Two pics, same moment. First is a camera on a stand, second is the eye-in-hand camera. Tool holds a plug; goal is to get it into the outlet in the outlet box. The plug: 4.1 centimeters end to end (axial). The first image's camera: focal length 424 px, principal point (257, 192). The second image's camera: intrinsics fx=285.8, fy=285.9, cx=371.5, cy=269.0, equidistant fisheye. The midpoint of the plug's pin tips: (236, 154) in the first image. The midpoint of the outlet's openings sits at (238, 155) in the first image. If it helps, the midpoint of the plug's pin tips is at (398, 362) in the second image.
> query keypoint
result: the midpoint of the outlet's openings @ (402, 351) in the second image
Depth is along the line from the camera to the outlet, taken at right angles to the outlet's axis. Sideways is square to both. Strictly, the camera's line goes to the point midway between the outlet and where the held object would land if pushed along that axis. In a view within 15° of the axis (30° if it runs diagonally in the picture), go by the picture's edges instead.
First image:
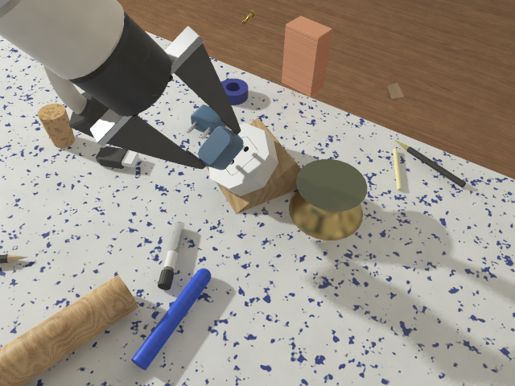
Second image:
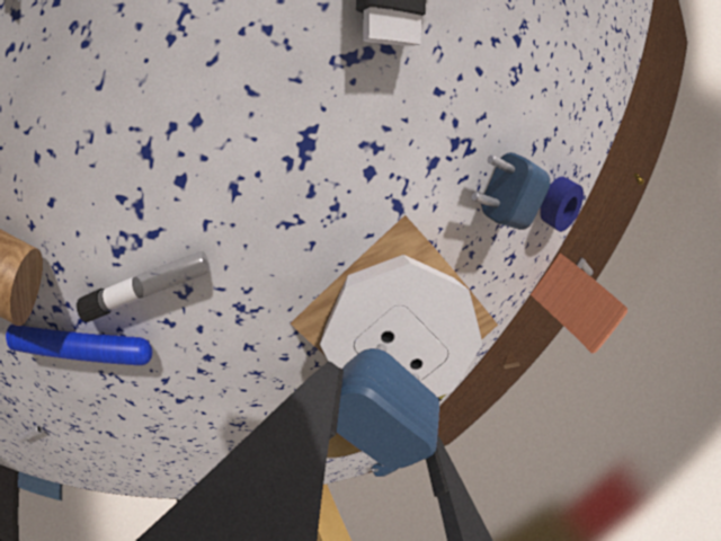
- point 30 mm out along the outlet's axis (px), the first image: (222, 141)
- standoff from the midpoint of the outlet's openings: 6.3 mm
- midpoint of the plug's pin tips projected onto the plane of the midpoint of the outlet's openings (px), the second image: (396, 355)

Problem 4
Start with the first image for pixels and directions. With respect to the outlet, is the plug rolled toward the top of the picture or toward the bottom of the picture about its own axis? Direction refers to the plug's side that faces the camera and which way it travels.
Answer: up

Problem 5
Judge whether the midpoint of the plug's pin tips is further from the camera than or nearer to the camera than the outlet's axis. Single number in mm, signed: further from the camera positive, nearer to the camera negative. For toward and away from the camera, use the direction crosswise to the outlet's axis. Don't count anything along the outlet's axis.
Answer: -2.9

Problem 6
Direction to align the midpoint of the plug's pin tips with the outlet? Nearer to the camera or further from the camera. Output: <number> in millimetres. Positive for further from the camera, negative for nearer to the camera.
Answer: +2.9
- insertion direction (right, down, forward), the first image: [0.46, 0.36, 0.81]
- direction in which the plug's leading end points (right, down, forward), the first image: [0.44, 0.10, 0.89]
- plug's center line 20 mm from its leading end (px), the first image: (226, 150)

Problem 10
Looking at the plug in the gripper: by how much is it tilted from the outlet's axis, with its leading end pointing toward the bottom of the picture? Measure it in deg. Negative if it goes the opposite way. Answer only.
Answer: -10

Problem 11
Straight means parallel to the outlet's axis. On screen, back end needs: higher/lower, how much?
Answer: Higher, 10°

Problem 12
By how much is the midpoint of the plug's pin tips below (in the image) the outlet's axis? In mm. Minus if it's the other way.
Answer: +0.7
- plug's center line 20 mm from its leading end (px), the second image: (389, 392)

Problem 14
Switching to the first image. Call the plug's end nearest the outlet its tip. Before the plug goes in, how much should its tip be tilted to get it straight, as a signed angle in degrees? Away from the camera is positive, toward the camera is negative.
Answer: -12°

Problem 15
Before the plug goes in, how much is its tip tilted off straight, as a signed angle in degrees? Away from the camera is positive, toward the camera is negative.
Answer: +12°
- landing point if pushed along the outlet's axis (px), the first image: (240, 157)
